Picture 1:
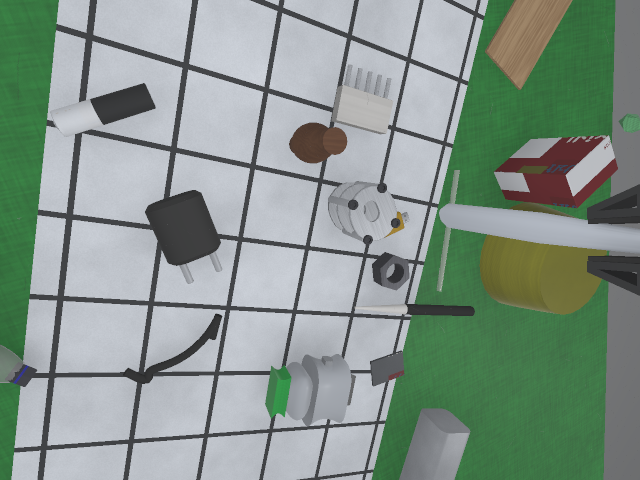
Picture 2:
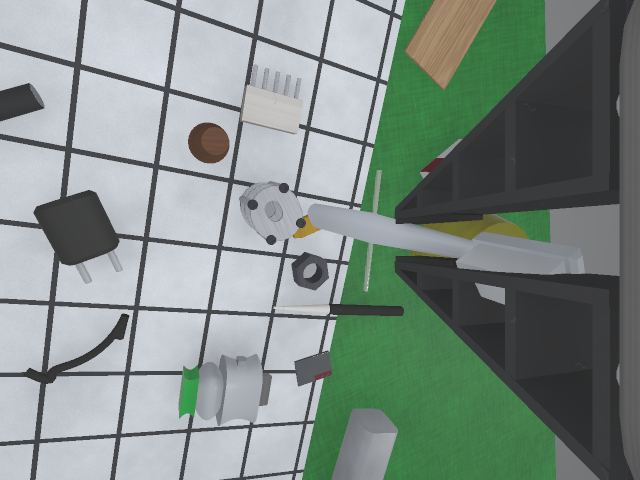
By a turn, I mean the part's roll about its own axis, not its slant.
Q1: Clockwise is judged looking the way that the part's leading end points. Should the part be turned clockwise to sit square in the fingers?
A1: Yes
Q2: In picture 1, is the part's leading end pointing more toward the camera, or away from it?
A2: Away
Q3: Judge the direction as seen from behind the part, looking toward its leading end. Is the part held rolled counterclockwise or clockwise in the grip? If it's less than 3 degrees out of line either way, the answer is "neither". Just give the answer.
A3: Counterclockwise
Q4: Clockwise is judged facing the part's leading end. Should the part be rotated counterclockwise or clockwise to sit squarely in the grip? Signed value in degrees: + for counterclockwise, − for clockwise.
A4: 29
